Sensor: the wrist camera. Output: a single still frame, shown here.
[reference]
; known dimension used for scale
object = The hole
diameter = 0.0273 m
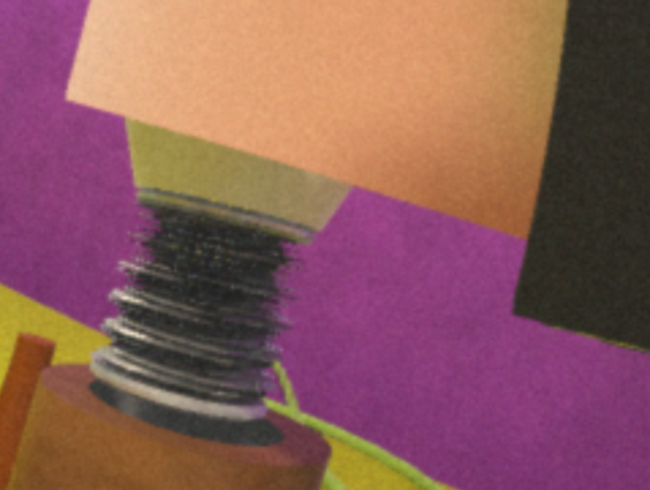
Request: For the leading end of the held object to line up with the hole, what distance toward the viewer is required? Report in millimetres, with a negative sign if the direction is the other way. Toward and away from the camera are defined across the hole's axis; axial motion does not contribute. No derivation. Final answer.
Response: +2.1
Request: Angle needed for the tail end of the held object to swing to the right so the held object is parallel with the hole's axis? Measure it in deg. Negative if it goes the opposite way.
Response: +0.3
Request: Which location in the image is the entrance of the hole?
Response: (187, 410)
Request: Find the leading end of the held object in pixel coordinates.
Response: (177, 394)
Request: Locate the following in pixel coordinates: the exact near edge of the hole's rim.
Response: (180, 434)
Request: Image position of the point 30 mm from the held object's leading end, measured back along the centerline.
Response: (234, 180)
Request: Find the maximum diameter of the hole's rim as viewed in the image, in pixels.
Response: 203 px
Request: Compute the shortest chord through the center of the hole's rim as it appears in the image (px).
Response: 44 px
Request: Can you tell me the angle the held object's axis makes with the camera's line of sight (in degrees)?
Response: 79.8°
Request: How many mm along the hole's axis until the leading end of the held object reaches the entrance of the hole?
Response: 1.3 mm
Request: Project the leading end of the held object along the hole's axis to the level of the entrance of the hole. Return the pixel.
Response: (174, 403)
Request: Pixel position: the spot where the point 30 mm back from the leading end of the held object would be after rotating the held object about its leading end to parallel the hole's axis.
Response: (235, 180)
